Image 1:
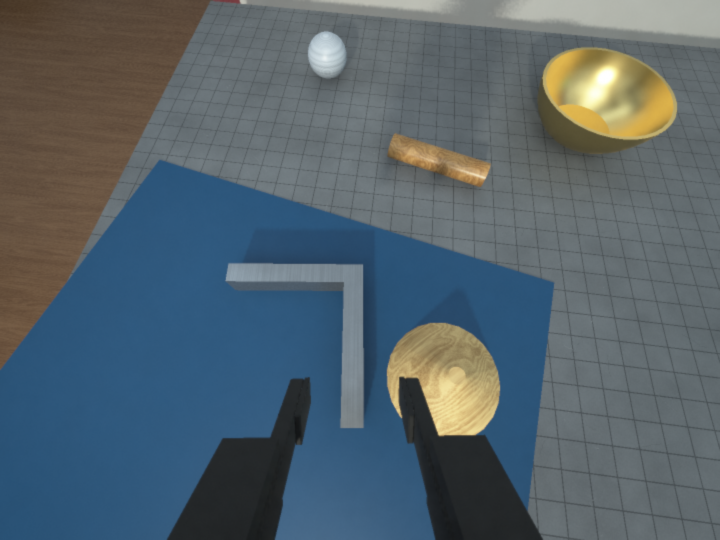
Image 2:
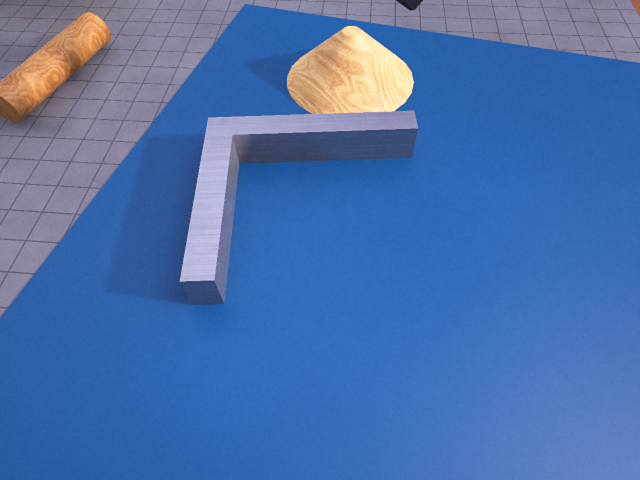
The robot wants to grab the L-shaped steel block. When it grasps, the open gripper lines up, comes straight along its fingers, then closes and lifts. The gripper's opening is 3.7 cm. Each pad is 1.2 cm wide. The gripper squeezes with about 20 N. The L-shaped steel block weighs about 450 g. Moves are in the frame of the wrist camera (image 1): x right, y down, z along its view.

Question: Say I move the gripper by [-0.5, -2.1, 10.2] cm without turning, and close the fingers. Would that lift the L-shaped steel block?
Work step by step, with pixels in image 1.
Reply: Open fingertips: [326, 308] and [375, 308]
Their height above the table: 0.8 cm
Way in: clear.
The fingers overlap it by 2.0 cm from their tips.
Width at the pads: 1.3 cm
Once gripped, the pads press on it head-on.
Weight: about 450 g
Center of mass: [323, 311]
The pads can hold that.
Answer: Yes.

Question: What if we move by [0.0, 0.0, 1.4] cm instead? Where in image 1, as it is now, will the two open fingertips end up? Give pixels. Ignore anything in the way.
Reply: [315, 377] and [394, 377]

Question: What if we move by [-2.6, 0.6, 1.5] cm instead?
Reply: [260, 390] and [339, 389]

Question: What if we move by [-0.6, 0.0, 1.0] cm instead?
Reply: [301, 381] and [383, 380]

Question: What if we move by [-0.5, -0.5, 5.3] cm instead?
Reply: [316, 347] and [379, 346]
